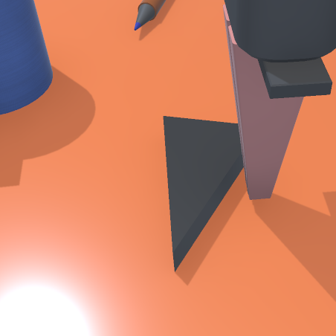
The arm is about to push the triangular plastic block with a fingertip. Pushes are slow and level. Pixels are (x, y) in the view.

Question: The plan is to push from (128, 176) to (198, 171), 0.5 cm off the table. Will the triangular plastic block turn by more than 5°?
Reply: No.
